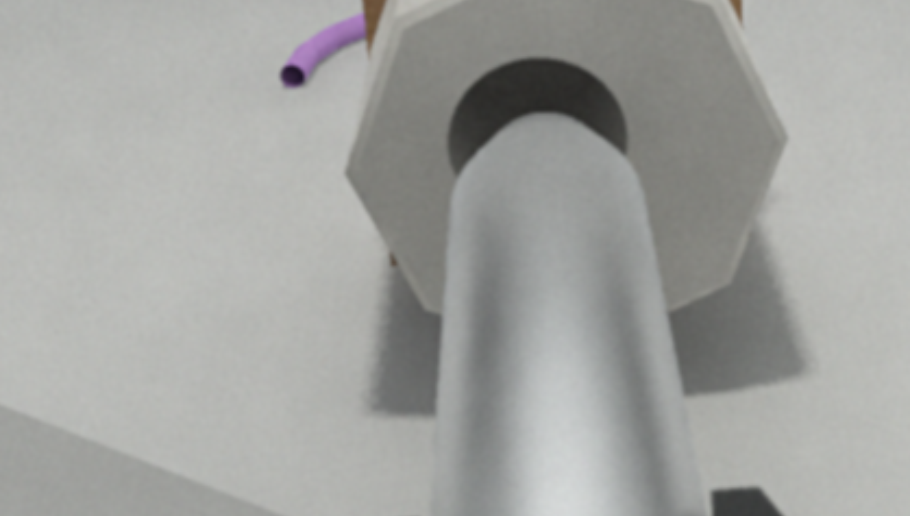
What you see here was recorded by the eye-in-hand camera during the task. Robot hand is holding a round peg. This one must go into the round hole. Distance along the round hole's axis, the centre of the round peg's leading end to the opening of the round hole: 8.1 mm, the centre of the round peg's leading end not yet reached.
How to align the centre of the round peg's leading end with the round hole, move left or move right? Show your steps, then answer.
Tip at [544, 169], round hole at [538, 142]
Gap along the axis ≈ 8.1 mm
Pushed straight in, it lands at [543, 146]
Its miss has a component of 5.1 px right
Scale that way ≈ 7.01 px/mm
Offset = 5.1 / 7.01 = 0.7 mm
Answer: Left

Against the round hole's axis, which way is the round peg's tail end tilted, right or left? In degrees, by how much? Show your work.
Tip at [544, 169]
50 mm back along its center line: [556, 347]
If it were straight, that would be at [556, 347]
The difference has a component of 0.0 px left
At about 9.04 px/mm, that's 0.0 / 9.04 = 0.0 mm
Its tail end leans asin(0.0 / 50) = 0° that way
Answer: 0°
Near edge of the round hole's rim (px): [532, 57]
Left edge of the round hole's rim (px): [447, 148]
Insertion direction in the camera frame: [-0.09, -0.31, 0.95]
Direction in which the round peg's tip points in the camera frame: [-0.09, -0.31, 0.95]
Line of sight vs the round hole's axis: 22°
